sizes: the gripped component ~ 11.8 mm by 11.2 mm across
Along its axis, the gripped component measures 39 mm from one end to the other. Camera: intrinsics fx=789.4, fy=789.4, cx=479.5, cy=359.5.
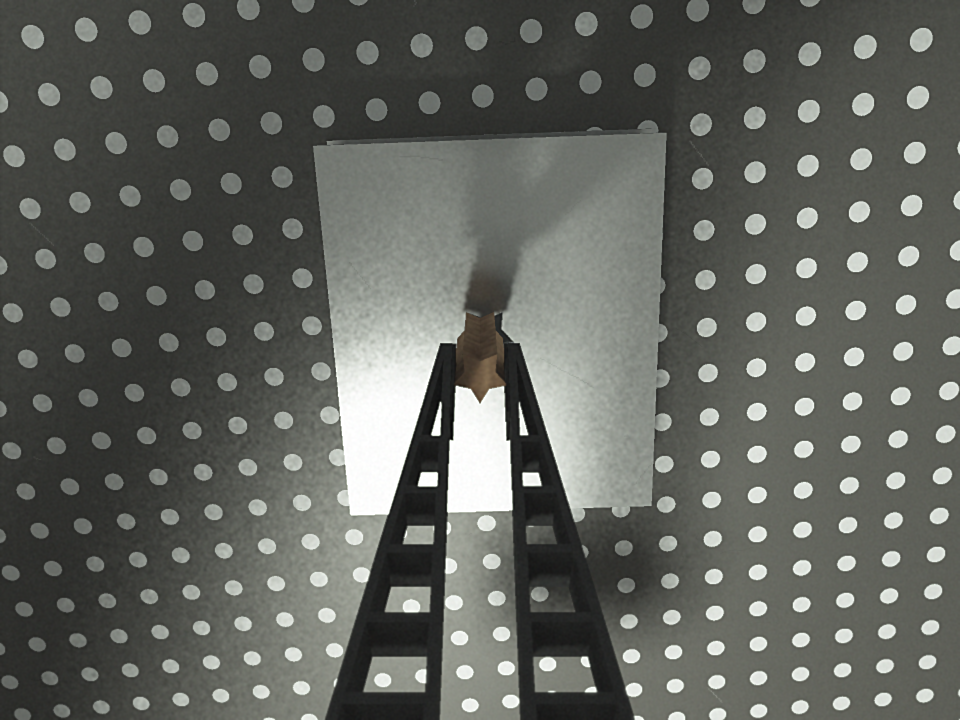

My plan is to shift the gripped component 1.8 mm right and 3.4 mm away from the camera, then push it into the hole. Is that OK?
No. Swing the gripped component's rear end 2.8° away from the camera, pivoting on its leading end. Turn it 2.1° counterclockwise, as seen from its rear end. Then make that move, and guide it straight in.
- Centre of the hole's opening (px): (486, 334)
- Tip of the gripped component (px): (480, 330)
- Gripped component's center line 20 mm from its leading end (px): (480, 351)
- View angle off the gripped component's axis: 14.4°
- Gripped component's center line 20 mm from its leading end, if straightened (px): (479, 355)
